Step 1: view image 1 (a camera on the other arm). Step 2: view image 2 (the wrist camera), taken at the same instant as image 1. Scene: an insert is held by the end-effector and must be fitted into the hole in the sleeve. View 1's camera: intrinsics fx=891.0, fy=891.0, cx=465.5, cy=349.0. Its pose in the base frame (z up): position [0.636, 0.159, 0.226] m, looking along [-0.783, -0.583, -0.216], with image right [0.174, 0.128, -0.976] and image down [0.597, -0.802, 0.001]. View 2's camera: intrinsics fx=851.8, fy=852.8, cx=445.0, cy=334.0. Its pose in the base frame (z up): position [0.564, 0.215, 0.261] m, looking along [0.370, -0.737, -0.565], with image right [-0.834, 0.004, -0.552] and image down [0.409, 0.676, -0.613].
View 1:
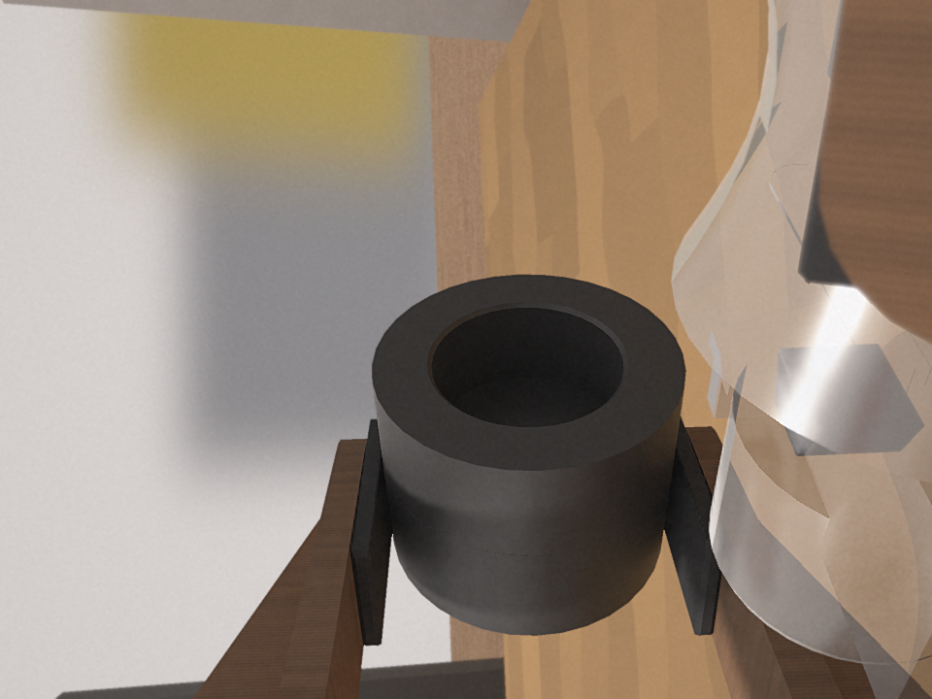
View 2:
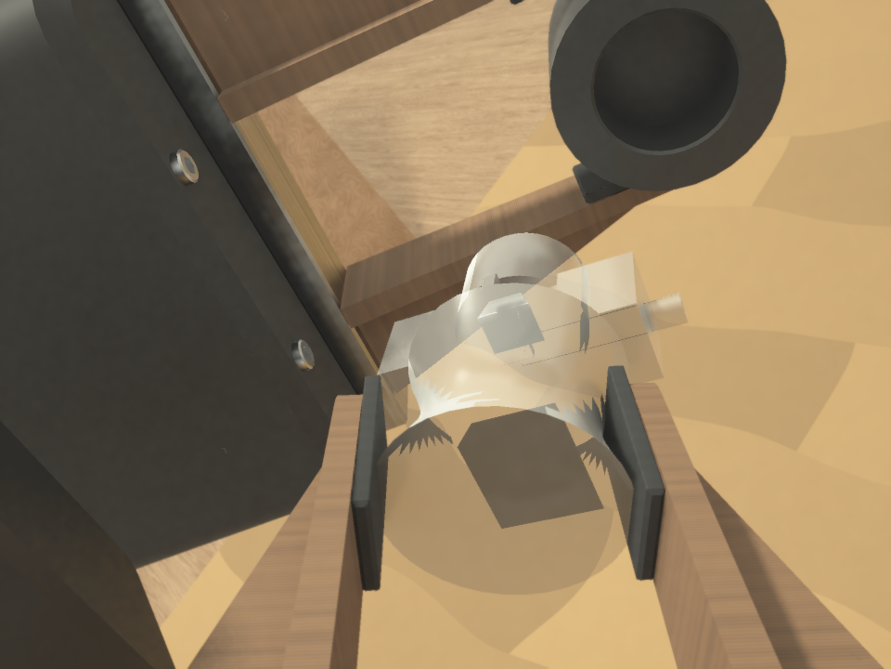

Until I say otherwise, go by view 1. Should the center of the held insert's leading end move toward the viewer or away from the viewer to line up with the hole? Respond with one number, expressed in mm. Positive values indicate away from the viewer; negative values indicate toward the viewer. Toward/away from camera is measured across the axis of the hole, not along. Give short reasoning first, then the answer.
View 1: tip at (841,550), hole at (526,359)
View 2: tip at (527,285), hole at (665,85)
Let g be the gap along the axis, d the offset away from view 1's camera, and s the offset to the right in view 1
s ≈ 27.7 mm
In view 1 it looks -13.9 mm out along the axis: 0.78 g + 0.61 d - 0.12 s = -13.9
In view 2 it looks -29.3 mm across the axis (right is positive): 0.94 d - 0.33 s = -29.3
Solving: g = 3.2 mm, d = -21.4 mm
So: +21.4
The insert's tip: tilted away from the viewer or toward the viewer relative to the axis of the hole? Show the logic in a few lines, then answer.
If it were straight, the insert would be seen about 43° from end-on
It's seen about 41° from end-on
Its back end leans 43 - 41 = 2° toward the viewer, so its tip points away from the viewer
So: Away
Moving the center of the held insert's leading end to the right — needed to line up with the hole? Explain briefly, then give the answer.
Tip at (841,550), hole at (526,359)
Gap along the axis ≈ 3.2 mm
Pushed straight in, it lands at (832,578)
Its miss has a component of 324.0 px to the right
Scale that way ≈ 11.7 px/mm
Offset = 324.0 / 11.7 = 27.7 mm
So: No
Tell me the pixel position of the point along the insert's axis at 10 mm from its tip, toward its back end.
(874,457)
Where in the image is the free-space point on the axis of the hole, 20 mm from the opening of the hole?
(527,177)
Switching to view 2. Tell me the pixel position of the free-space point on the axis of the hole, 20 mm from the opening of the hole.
(687,140)
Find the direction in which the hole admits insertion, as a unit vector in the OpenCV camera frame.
[0.09, -0.56, 0.82]
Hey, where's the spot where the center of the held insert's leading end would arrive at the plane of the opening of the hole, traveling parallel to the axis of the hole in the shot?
(527,274)
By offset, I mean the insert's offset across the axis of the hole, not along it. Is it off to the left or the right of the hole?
left
